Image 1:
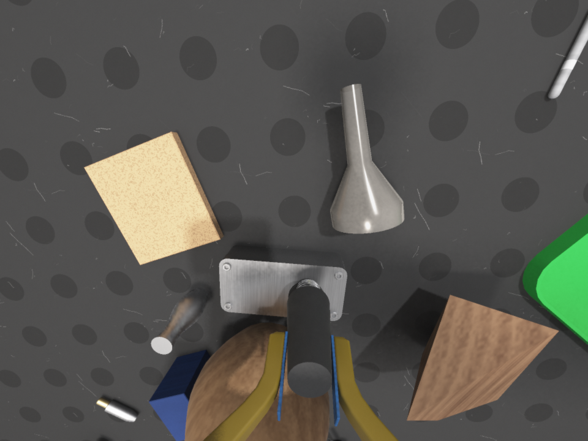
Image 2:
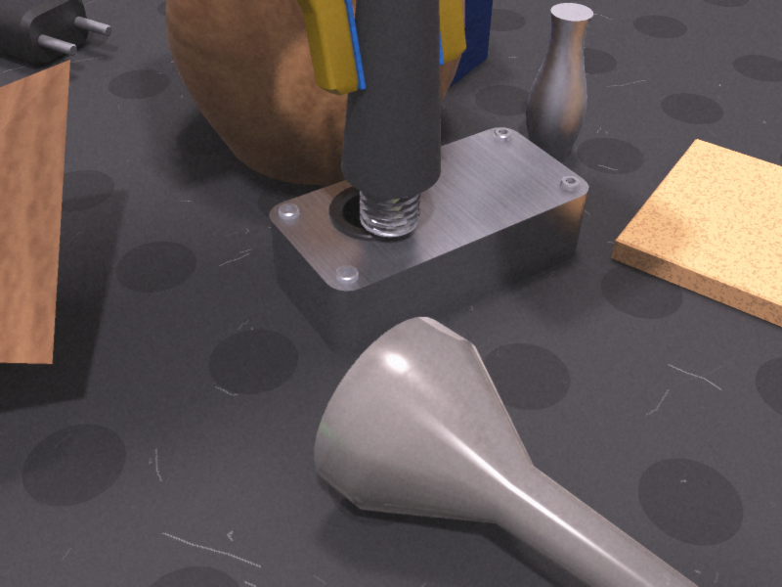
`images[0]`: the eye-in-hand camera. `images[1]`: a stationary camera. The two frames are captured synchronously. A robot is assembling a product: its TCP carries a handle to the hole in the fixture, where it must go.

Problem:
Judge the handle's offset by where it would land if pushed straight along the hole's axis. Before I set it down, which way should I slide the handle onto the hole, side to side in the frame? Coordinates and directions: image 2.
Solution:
Left
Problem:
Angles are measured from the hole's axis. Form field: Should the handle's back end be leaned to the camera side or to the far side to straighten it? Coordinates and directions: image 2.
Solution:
The back end should be leaned 2.2° to the far side.
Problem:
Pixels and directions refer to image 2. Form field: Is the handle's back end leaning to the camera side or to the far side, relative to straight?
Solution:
The back end leans 2.2° to the camera side.
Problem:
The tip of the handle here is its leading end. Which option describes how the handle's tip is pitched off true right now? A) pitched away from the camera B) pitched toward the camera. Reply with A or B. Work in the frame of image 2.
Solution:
A
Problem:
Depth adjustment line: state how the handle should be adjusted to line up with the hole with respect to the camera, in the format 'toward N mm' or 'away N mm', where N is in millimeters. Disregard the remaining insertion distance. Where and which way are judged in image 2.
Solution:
away 7.0 mm
